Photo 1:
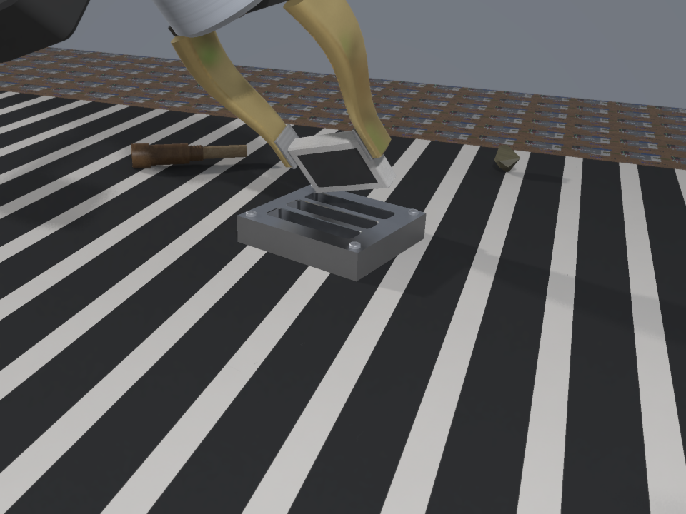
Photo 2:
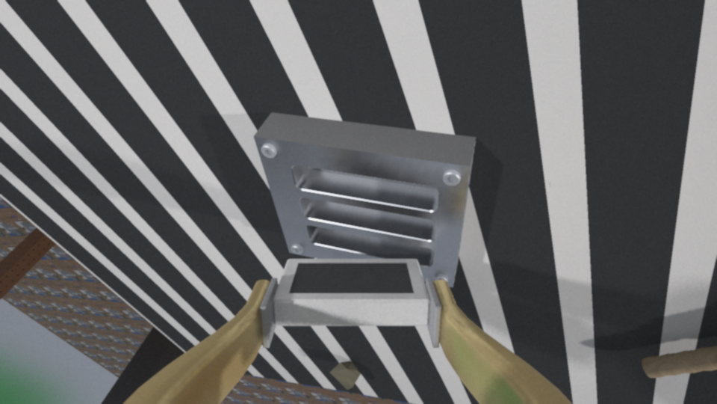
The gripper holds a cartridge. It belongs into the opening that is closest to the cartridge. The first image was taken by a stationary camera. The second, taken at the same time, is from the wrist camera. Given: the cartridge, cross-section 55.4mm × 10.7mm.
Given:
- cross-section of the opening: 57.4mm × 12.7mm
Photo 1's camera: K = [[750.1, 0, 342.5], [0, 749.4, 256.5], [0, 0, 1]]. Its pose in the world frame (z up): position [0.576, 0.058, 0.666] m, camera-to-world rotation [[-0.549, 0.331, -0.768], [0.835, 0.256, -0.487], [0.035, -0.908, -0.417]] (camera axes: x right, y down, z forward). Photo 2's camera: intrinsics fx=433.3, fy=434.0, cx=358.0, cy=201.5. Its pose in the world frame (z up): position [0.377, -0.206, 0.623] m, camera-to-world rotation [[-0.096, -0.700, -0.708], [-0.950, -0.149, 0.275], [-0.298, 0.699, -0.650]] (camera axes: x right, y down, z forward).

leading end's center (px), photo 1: [355, 185]
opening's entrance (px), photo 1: [348, 204]
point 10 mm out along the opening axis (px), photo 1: [349, 188]
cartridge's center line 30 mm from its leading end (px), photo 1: [330, 145]
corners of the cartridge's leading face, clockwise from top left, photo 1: [325, 183], [395, 177], [389, 187], [318, 192]
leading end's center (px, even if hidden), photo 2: [352, 269]
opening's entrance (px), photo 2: [367, 246]
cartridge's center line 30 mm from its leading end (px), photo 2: [351, 306]
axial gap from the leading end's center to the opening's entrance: 0.0124 m
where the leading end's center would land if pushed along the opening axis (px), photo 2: [361, 247]
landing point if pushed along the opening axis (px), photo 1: [354, 205]
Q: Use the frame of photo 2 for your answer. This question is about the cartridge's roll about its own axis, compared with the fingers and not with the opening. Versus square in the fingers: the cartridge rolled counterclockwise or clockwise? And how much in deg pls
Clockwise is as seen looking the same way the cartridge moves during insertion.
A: 0°
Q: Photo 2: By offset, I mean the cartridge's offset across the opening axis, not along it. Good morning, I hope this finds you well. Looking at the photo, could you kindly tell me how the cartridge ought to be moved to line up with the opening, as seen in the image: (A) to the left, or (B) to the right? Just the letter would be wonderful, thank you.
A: B
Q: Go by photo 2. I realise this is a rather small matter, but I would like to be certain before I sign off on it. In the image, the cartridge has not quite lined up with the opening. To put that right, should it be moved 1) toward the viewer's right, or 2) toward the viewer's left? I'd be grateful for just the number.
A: 1
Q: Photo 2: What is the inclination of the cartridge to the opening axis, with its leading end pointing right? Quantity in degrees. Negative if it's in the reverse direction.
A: -9
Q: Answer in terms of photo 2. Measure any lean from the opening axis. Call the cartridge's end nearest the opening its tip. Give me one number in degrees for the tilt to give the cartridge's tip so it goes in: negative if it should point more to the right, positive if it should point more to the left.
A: -9°
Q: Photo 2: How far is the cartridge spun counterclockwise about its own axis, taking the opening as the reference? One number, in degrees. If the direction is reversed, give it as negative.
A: 0
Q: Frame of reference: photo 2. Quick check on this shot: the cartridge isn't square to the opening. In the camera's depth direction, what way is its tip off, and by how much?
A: Away from the camera, 33°
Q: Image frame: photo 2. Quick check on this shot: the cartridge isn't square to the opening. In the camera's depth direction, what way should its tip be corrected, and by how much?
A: Toward the camera, 33°
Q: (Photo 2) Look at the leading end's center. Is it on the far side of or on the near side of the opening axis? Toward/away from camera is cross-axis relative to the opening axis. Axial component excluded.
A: far side
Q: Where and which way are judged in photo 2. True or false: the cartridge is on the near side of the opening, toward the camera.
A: False
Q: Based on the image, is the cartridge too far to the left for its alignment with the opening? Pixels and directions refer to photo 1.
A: No
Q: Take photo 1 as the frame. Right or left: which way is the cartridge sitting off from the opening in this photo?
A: right
